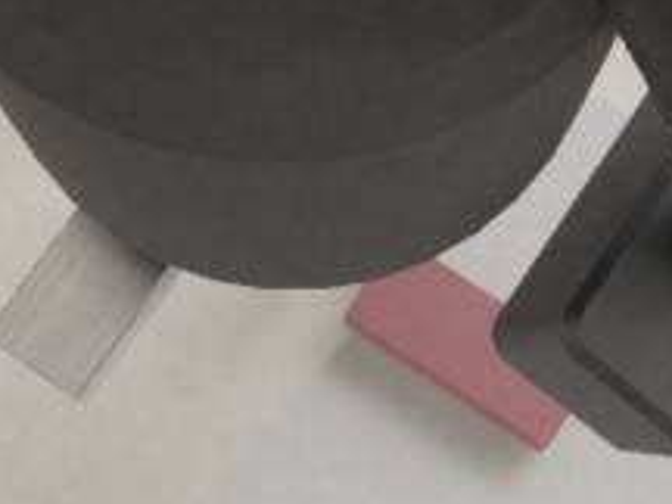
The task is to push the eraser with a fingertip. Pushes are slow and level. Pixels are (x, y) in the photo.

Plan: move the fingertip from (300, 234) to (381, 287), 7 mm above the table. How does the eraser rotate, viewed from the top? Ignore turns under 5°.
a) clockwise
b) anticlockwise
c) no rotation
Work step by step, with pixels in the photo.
In the photo, it goes mostly right.
The center of mass is at (469, 345).
The push's line passes through the center of mass.
Pushing right, through the center of mass, slides it with almost no turn.
Answer: c
